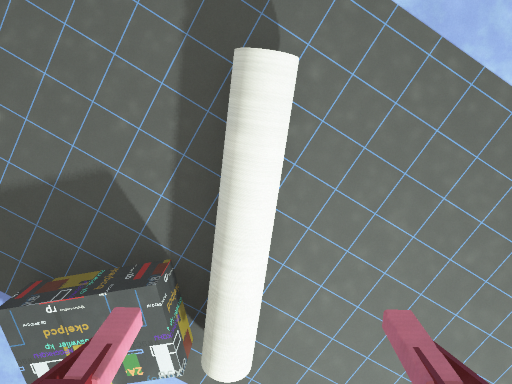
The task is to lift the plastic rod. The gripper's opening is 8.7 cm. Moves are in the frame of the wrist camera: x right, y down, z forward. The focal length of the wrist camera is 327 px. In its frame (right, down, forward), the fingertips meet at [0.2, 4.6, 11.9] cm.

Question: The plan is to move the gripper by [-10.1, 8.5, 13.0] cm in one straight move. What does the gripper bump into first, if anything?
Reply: The plastic rod

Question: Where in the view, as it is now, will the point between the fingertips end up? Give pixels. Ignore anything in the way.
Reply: [125, 364]

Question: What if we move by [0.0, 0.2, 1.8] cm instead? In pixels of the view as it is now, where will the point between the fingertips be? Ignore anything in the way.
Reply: [260, 305]

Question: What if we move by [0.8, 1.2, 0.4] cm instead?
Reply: [281, 346]
